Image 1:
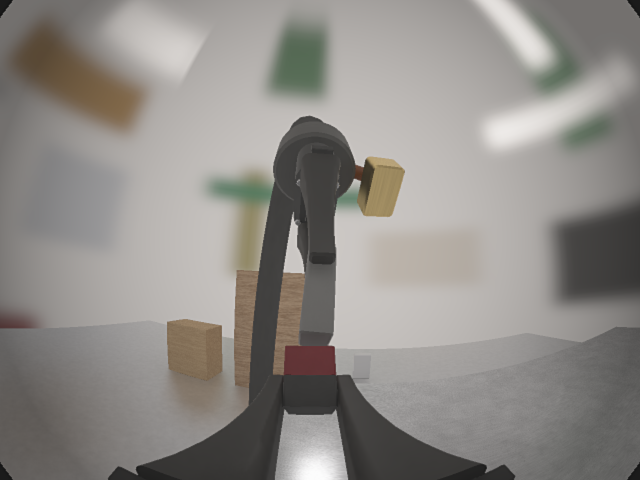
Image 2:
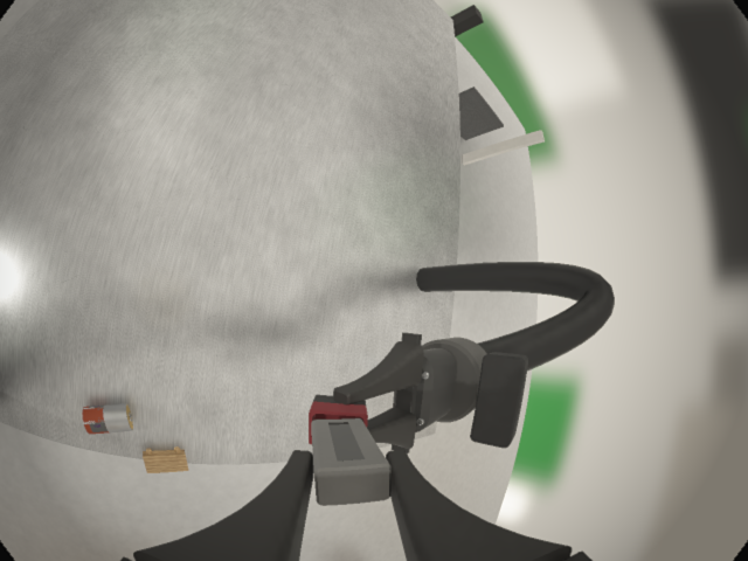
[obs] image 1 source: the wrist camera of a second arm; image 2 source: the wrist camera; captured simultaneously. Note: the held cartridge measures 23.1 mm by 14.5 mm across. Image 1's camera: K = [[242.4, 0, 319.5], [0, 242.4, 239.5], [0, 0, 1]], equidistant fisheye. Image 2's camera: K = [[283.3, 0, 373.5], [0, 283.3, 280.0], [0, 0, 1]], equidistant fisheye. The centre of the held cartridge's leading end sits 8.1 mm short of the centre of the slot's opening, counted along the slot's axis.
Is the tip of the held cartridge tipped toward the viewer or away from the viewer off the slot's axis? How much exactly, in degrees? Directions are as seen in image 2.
Away, 5°

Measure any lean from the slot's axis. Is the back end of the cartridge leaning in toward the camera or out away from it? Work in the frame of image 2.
toward

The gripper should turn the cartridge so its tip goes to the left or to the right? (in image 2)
So the tip goes to the right.

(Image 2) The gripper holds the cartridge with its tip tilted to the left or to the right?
The tip is tilted to the left.

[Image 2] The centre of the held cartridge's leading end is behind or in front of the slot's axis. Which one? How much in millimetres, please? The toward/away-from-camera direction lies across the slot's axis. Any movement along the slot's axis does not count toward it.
In front, 2.1 mm

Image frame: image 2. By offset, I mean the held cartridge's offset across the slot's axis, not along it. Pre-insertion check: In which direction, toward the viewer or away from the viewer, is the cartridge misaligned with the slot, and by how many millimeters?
Toward the viewer, 2.1 mm

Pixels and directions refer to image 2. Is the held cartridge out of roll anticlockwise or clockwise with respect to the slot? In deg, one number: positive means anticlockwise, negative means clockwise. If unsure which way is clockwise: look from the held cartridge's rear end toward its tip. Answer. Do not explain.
4

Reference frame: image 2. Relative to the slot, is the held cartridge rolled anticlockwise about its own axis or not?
Yes
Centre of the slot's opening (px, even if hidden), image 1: (309, 357)
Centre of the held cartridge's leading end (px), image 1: (314, 341)
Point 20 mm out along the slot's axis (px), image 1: (309, 318)
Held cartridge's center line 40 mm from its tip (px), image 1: (320, 267)
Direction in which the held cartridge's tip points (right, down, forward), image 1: [-0.07, 0.77, -0.64]
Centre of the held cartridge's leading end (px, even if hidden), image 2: (337, 433)
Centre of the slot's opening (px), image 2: (337, 430)
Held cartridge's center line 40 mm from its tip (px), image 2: (350, 476)
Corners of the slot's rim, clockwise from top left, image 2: (312, 412), (364, 416), (362, 445), (311, 441)
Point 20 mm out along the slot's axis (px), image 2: (335, 449)
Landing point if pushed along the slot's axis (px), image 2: (338, 426)
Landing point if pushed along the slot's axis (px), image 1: (314, 357)
